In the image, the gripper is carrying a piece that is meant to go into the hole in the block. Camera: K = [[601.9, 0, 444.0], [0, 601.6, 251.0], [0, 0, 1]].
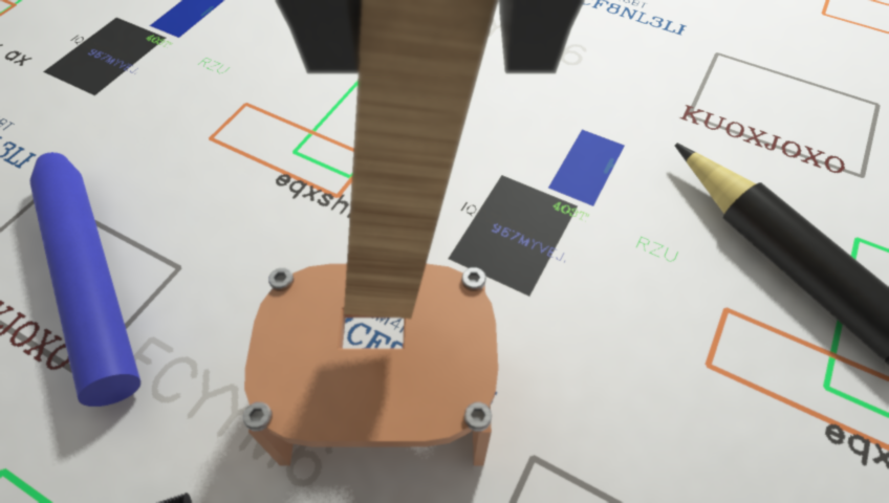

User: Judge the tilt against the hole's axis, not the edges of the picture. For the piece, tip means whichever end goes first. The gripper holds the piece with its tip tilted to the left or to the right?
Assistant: The tip is tilted to the left.
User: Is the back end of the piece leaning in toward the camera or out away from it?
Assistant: toward
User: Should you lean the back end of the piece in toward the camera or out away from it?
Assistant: away
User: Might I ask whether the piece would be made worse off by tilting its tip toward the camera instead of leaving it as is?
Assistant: No
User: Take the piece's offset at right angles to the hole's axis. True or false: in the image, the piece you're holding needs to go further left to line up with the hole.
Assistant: True
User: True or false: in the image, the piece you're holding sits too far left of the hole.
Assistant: False
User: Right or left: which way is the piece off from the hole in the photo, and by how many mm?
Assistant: Right, 3.1 mm
